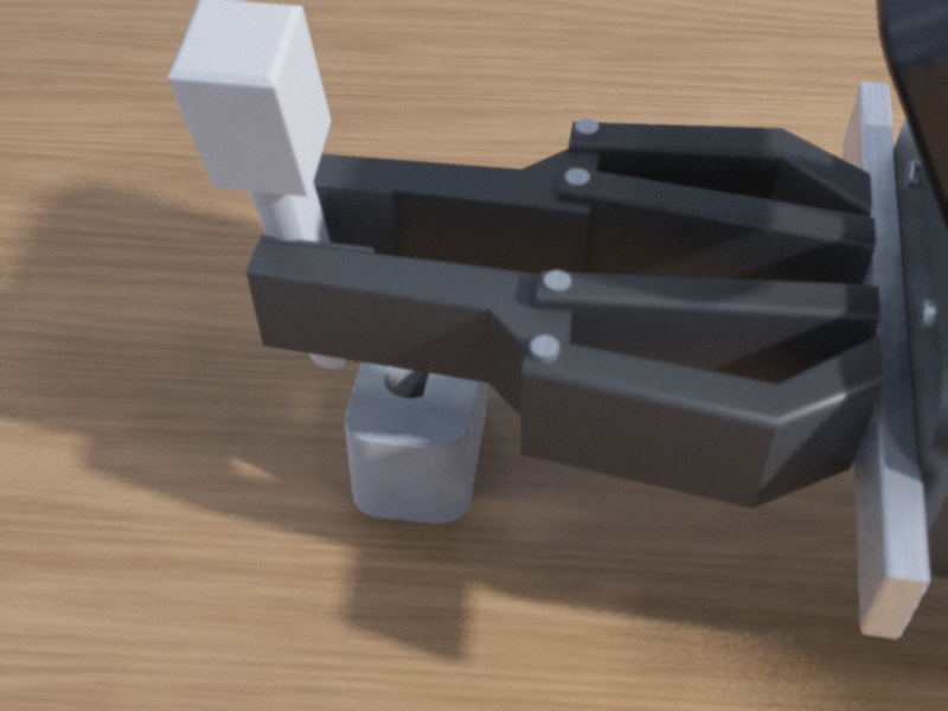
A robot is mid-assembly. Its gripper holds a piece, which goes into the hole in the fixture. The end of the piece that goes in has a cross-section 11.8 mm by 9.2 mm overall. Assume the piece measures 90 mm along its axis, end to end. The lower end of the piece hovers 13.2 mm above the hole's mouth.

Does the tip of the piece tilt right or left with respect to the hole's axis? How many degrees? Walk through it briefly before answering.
Tip at (335, 344)
50 mm back along its center line: (288, 202)
If it were straight, that would be at (312, 146)
The difference has a component of 26.3 px left
At about 5.52 px/mm, that's 26.3 / 5.52 = 4.8 mm
Its tail end leans asin(4.8 / 50) = 6° that way, so its tip points right
So: right, 6°

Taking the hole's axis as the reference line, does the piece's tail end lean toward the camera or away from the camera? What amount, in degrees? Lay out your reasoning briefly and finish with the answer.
If it were straight, the piece would be seen about 48° from end-on
It's seen about 32° from end-on
Its tail end leans 48 - 32 = 16° toward the camera, so its tip points away from the camera
So: toward, 16°

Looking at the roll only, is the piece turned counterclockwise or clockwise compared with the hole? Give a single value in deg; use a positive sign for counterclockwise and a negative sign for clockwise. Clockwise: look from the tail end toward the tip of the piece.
-3
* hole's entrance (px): (411, 378)
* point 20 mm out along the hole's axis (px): (407, 311)
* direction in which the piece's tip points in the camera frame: [0.06, 0.50, 0.86]
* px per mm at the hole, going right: 4.4
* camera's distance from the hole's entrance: 26.4 cm
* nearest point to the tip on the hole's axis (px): (409, 334)
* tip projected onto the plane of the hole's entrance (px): (340, 388)
